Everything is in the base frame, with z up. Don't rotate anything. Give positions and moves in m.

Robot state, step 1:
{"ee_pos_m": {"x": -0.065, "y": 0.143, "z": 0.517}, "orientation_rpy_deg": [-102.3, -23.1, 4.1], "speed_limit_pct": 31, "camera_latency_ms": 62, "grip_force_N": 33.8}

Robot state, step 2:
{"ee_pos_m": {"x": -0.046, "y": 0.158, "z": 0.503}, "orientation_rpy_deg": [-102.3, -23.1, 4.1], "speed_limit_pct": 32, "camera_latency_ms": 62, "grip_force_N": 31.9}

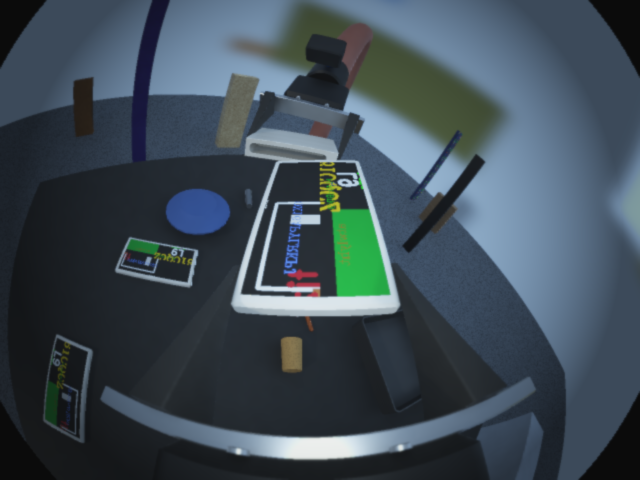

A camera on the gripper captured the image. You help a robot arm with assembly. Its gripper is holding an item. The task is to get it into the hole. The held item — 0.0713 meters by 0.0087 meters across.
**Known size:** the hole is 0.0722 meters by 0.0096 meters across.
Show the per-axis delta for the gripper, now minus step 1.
{"x": 0.019, "y": 0.015, "z": -0.014}
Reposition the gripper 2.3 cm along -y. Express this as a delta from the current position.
{"x": 0.000, "y": -0.023, "z": 0.000}
